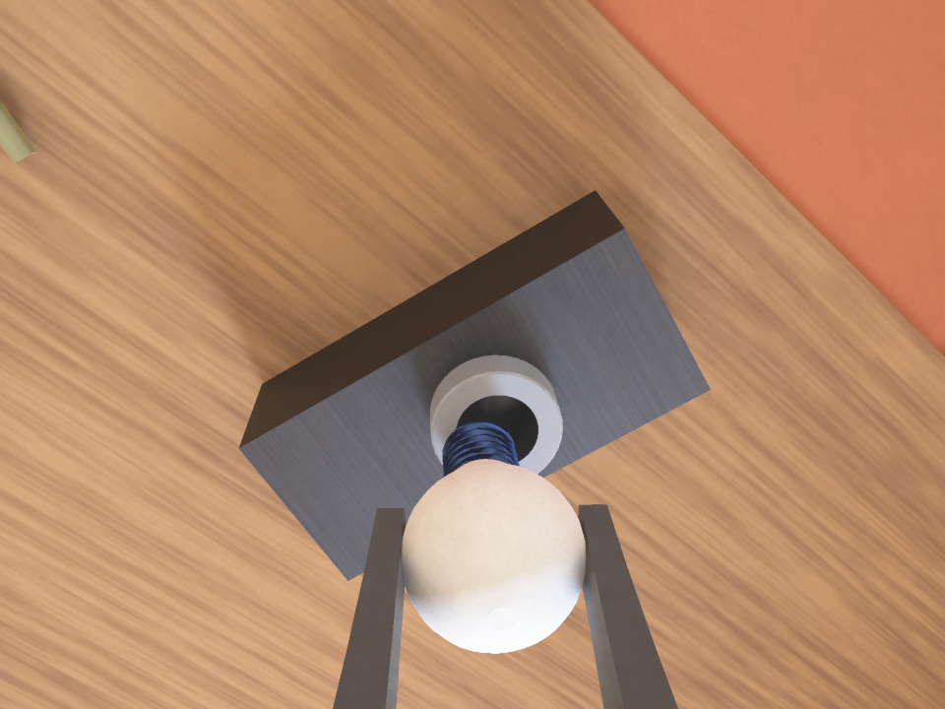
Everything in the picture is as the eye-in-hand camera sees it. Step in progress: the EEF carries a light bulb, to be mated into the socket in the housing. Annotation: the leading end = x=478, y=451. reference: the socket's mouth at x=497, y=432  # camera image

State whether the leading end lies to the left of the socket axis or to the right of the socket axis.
left
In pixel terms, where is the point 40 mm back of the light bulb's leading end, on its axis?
x=498, y=594
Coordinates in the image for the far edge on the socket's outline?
x=502, y=467
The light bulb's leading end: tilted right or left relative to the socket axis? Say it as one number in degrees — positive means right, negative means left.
0
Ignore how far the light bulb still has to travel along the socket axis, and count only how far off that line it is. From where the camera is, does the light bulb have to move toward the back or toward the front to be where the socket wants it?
front
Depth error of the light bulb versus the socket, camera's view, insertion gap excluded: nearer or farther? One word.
farther
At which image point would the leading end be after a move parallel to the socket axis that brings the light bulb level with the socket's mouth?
x=477, y=445
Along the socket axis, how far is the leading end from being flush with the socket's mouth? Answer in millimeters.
2.2 mm
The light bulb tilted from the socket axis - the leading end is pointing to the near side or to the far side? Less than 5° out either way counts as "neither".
neither
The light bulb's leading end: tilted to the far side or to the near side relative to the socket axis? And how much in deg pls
near side, 1°
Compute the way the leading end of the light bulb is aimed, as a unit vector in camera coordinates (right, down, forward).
[-0.07, -0.42, 0.91]
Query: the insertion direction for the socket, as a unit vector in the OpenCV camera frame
[-0.06, -0.41, 0.91]
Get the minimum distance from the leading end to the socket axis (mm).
4.6 mm
